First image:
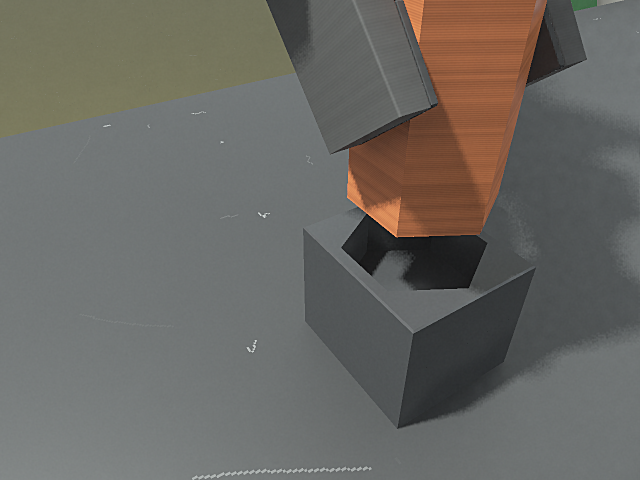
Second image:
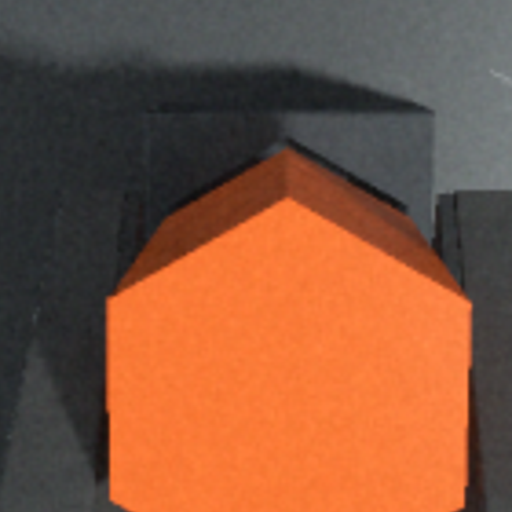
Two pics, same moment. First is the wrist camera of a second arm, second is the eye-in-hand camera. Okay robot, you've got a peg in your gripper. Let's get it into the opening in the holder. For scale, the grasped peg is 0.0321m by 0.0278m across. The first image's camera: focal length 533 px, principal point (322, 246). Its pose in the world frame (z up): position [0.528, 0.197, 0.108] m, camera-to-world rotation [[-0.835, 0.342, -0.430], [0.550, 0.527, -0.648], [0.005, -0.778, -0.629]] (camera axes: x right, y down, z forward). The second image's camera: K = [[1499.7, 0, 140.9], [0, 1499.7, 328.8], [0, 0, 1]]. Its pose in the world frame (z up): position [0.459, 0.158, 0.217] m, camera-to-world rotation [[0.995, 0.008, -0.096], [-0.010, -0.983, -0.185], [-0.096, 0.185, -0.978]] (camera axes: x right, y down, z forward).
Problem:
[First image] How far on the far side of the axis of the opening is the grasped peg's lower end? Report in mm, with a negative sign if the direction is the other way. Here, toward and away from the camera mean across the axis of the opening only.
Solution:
-0.2

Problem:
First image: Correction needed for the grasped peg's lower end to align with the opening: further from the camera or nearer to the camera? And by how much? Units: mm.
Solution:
0.2 mm further

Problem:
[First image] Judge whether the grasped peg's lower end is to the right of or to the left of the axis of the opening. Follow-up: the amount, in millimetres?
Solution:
0.2 mm right

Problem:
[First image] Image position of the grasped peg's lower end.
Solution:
(423, 195)

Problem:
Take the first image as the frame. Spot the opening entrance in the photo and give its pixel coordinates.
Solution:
(414, 245)

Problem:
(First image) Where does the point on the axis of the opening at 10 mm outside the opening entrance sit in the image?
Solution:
(420, 209)

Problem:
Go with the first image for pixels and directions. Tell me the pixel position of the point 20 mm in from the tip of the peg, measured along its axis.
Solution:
(436, 105)

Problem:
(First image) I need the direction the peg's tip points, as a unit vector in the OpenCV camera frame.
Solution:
[-0.01, 0.78, 0.63]

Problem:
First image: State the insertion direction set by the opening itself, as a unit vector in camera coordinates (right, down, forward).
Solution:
[-0.01, 0.78, 0.63]

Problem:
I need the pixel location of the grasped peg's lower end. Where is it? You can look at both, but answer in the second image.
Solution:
(286, 288)

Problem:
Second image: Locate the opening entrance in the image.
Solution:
(287, 273)

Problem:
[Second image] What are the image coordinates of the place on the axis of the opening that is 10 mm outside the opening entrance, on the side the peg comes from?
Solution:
(286, 286)

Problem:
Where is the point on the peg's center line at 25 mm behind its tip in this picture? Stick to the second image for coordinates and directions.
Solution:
(286, 328)

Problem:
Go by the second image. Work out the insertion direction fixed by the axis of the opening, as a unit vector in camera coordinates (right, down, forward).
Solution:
[0.10, -0.19, 0.98]

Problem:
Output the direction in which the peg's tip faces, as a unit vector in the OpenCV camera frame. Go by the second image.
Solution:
[0.10, -0.18, 0.98]

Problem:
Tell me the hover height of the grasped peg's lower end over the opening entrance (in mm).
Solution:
13.7

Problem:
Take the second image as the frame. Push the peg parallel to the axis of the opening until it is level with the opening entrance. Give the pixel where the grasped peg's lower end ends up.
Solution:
(287, 270)

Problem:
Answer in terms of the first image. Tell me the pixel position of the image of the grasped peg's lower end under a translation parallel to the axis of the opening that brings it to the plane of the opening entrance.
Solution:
(415, 246)

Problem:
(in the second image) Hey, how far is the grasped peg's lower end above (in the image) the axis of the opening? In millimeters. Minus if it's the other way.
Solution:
0.3

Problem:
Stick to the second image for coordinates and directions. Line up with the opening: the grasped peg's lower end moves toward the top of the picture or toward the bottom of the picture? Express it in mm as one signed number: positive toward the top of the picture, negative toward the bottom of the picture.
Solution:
-0.3
